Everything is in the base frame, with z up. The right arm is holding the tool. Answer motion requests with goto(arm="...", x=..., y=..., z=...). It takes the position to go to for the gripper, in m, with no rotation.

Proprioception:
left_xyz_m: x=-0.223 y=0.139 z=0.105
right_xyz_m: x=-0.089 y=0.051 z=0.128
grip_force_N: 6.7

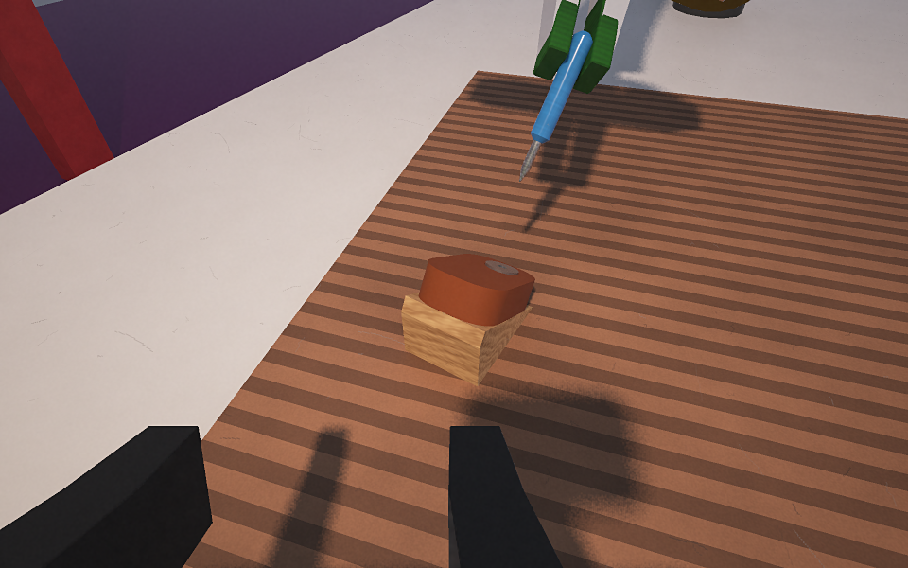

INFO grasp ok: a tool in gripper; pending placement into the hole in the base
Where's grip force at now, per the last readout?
6.7 N
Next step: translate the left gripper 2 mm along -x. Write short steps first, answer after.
Now at x=-0.223 y=0.139 z=0.105
Move by x=-0.002 y=0.000 z=0.000
x: -0.223 - 0.002 = -0.225
y: 0.139 + 0.000 = 0.139
z: 0.105 + 0.000 = 0.105
=> goto(arm="left", x=-0.225, y=0.139, z=0.105)
